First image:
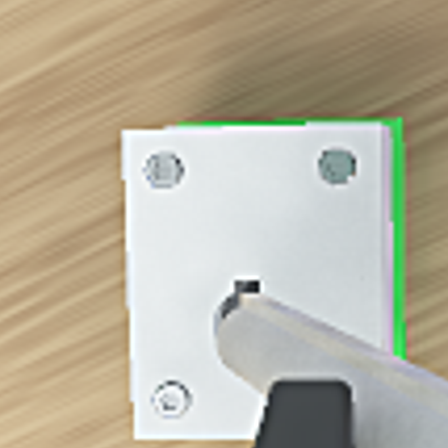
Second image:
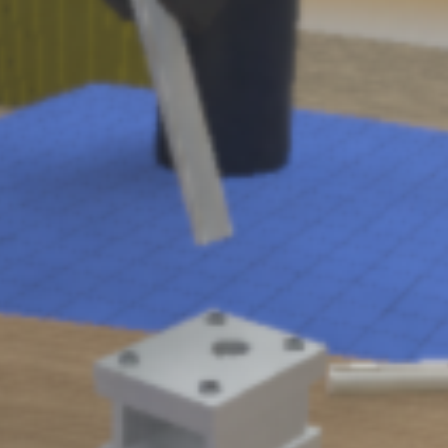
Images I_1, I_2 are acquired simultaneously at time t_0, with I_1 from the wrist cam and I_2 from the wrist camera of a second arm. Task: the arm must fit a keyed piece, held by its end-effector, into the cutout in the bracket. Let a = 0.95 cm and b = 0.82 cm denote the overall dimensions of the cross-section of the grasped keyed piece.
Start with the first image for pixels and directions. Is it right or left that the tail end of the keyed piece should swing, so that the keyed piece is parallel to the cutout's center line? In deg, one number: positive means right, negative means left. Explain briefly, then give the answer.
Tip at (250, 340)
50 mm back along its center line: (402, 434)
If it were straight, that would be at (161, 435)
The difference has a component of 236.9 px right
At about 13.03 px/mm, that's 236.9 / 13.03 = 18.2 mm
Its tail end leans asin(18.2 / 50) = 21° that way, so its tip points left
=> -21
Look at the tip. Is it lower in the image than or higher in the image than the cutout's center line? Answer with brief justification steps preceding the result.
Tip at (250, 340), cutout at (247, 326)
Gap along the axis ≈ 25.2 mm
Pushed straight in, it lands at (277, 312)
Its miss has a component of 12.9 px up in the image
Scale that way ≈ 7.56 px/mm
Offset = 12.9 / 7.56 = 1.7 mm
=> Higher
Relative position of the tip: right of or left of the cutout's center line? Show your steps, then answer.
Tip at (250, 340), cutout at (247, 326)
Gap along the axis ≈ 25.2 mm
Pushed straight in, it lands at (277, 312)
Its miss has a component of 29.7 px right
Scale that way ≈ 7.55 px/mm
Offset = 29.7 / 7.55 = 3.9 mm
=> Right
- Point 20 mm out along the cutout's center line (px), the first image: (223, 348)
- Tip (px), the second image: (215, 239)
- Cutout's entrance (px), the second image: (231, 347)
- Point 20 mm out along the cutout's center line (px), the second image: (233, 264)
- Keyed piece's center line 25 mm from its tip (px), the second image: (186, 128)
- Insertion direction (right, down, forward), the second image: [-0.04, 0.87, 0.50]
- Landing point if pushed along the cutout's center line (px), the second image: (212, 345)
